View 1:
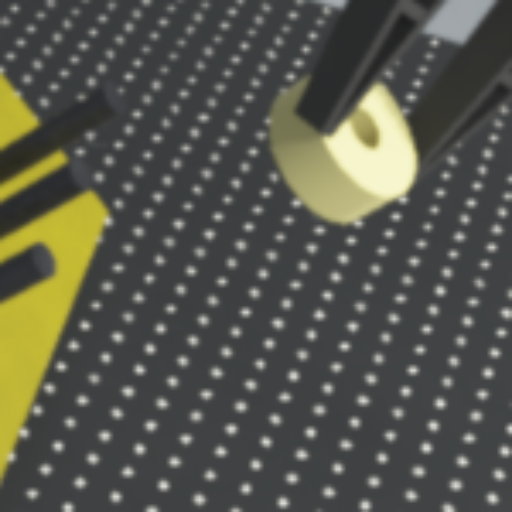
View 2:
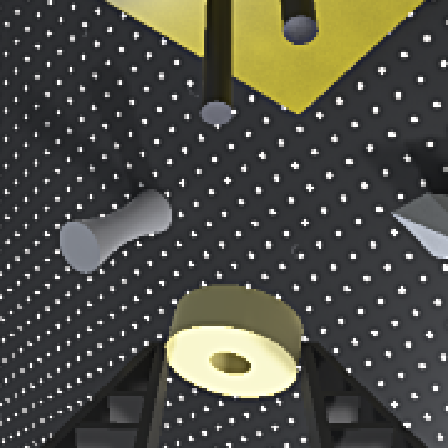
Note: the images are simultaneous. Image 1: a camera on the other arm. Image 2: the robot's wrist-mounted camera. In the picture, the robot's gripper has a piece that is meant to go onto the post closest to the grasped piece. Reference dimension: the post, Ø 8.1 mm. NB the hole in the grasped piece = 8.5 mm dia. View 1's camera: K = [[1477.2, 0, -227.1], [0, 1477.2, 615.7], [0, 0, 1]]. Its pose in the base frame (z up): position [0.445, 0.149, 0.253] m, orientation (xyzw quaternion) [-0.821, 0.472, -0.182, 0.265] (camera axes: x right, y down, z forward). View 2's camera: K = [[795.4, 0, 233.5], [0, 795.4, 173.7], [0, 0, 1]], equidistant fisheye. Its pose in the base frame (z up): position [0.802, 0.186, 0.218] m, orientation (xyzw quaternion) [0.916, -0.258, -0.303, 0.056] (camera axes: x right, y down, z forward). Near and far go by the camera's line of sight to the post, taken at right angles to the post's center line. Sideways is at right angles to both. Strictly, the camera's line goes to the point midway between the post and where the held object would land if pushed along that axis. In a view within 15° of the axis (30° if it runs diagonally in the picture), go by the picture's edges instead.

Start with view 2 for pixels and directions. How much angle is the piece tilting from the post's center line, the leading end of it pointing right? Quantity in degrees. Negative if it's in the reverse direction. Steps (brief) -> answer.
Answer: Leading end at (239, 322)
10 mm back along its center line: (230, 364)
If it were straight, that would be at (239, 364)
The difference has a component of 9.0 px left
At about 5.1 px/mm, that's 9.0 / 5.1 = 1.8 mm
Its rear end leans asin(1.8 / 10) = 10° that way, so its leading end points right
Answer: 10
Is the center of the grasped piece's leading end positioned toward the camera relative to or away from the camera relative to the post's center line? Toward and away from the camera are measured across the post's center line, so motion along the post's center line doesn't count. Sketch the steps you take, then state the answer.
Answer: View 2: leading end at (239, 322), post at (216, 113)
View 1: leading end at (319, 156), post at (44, 259)
Let g be the gap along the axis, d the offset away from view 2's camera, and s the offset to the right in view 2
s ≈ 5.3 mm
In view 2 it looks 42.1 mm out along the axis: 0.66 g + 0.75 d - 0.02 s = 42.1
In view 1 it looks 50.9 mm out along the axis: 0.86 g - 0.26 d + 0.45 s = 50.9
Solving: g = 58.0 mm, d = 5.2 mm
Answer: away
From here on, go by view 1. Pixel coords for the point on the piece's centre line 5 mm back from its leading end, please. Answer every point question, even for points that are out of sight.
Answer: (341, 142)
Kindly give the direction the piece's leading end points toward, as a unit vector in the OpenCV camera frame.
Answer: [-0.51, 0.26, 0.82]
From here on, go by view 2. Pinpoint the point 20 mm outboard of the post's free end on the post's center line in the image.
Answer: (215, 171)
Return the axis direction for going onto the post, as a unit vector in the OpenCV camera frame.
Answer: [0.00, -0.72, 0.70]
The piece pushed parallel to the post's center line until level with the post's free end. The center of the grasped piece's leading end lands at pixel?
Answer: (238, 128)
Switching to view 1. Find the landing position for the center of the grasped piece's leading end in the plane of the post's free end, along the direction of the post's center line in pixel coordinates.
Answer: (64, 286)
